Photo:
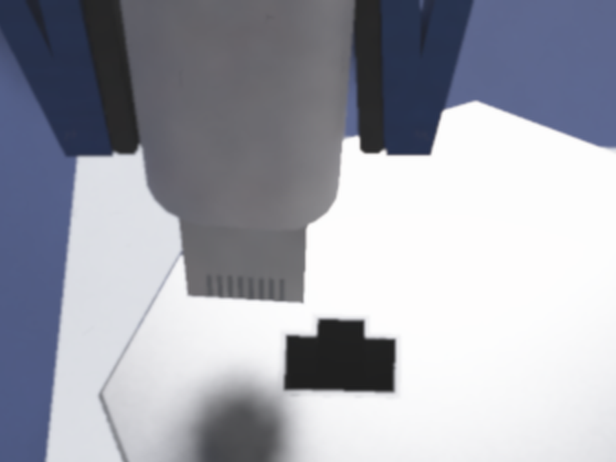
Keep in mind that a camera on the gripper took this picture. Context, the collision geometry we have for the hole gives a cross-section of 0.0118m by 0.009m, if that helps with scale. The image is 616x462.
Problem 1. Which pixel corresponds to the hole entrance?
(340, 364)

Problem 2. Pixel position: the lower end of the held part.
(247, 274)

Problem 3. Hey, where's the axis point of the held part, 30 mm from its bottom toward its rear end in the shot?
(240, 28)

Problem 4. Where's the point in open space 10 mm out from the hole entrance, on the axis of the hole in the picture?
(339, 306)

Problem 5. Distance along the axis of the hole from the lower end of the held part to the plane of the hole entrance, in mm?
9 mm

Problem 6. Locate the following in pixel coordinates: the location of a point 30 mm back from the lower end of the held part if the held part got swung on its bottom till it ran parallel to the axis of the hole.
(217, 26)

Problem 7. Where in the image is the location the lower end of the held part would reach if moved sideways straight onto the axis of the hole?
(339, 313)

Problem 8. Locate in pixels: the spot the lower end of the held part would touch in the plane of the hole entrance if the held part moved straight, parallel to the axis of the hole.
(254, 326)

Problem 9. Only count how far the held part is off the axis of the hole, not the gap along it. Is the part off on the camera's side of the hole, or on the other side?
the other side

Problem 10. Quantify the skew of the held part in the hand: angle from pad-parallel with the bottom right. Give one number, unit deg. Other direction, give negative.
-6

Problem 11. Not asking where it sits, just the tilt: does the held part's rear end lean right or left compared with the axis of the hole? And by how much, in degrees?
Right, 3°

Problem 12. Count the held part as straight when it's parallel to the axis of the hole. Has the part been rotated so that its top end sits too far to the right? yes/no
yes
